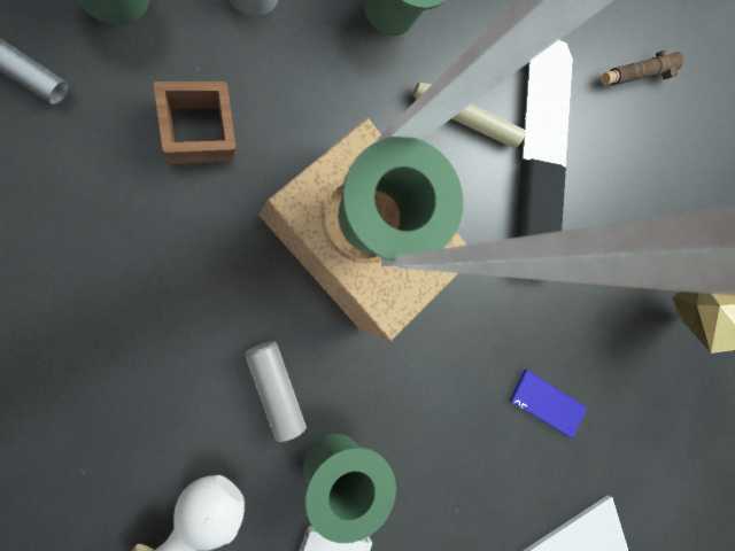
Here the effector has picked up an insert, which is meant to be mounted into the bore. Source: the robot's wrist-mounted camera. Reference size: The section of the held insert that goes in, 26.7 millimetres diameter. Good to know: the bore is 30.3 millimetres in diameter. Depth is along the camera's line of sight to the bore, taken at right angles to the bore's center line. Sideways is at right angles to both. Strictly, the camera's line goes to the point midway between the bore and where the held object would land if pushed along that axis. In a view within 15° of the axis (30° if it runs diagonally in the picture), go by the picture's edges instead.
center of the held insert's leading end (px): [375, 216]
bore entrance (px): [365, 217]
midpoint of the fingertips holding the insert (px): [390, 205]
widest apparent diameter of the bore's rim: 82 px
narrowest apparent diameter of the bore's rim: 76 px
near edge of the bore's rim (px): [329, 233]
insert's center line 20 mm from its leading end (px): [392, 206]
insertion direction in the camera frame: [-0.31, 0.01, 0.95]
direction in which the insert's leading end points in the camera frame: [-0.26, 0.03, 0.96]
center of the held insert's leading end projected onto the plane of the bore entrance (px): [366, 220]
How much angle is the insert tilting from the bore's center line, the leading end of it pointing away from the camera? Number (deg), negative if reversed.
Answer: +2
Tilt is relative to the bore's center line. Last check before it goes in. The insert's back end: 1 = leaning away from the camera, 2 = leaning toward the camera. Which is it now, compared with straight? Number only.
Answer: 2
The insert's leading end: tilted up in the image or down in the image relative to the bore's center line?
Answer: down
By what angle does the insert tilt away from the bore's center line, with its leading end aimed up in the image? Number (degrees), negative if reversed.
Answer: -2
